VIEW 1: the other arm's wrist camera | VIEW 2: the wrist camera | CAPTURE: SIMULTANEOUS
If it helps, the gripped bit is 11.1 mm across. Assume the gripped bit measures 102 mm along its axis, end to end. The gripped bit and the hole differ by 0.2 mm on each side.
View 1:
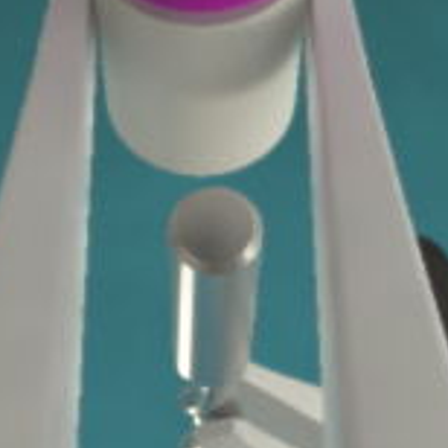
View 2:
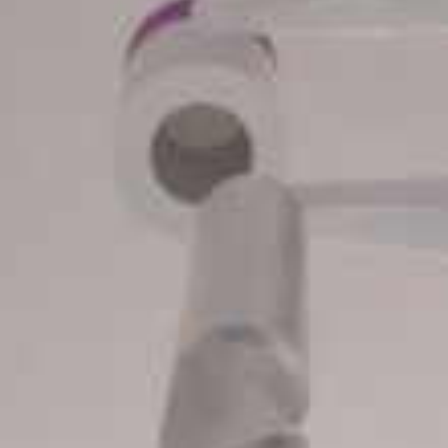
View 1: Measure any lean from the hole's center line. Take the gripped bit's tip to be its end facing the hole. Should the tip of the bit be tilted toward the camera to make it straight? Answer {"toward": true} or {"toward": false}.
{"toward": false}
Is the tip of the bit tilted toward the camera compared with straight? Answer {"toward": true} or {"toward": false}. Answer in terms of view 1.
{"toward": true}
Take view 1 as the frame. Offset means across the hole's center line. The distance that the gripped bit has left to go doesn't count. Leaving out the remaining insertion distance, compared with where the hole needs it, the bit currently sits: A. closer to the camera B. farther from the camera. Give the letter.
A
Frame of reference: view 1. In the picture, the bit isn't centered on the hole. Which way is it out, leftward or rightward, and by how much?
Rightward, 1.7 mm
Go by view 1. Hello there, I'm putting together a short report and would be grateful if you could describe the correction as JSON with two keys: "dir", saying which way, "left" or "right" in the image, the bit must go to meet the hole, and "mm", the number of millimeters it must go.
{"dir": "left", "mm": 1.7}
